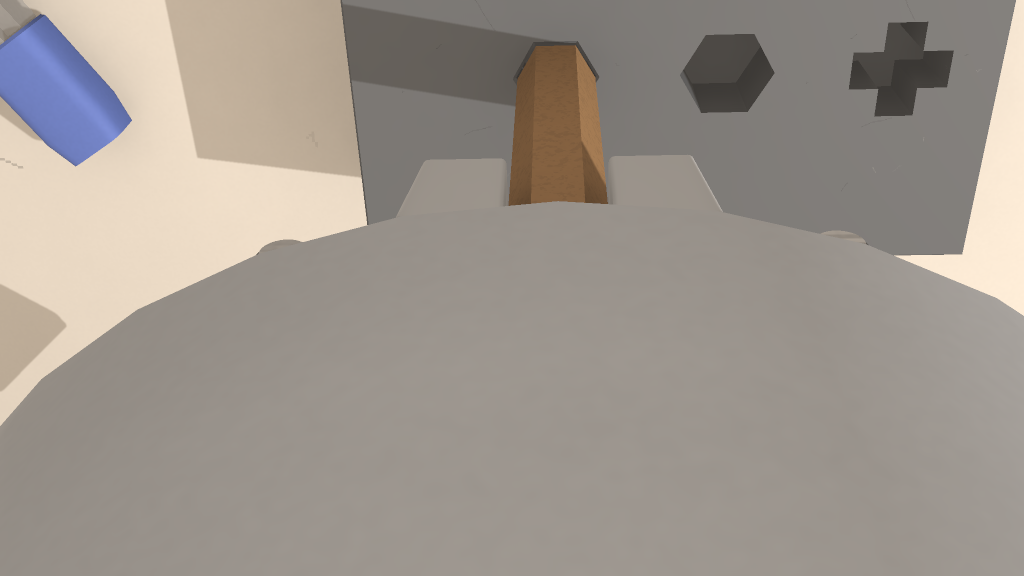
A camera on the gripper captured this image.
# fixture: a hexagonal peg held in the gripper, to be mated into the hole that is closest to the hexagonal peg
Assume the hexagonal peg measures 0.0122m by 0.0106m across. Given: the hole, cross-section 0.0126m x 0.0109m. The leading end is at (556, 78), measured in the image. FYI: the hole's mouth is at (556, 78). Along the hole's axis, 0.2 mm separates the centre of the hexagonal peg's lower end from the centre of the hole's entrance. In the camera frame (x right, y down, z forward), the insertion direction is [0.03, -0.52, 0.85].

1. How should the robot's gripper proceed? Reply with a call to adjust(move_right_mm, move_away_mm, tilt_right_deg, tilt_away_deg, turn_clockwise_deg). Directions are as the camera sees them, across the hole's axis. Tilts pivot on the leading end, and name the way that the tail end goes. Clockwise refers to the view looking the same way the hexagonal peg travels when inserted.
adjust(0.0, 0.0, 0, 0, 0)

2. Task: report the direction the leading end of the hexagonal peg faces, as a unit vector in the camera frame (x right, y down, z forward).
[0.03, -0.52, 0.85]

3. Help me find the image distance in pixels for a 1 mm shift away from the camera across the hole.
6.1

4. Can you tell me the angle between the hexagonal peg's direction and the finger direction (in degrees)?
0 degrees

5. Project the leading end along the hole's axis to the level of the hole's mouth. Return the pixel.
(556, 77)

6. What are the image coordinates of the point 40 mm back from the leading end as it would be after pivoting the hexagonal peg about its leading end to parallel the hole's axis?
(557, 192)

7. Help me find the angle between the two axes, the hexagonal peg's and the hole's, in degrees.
0 degrees
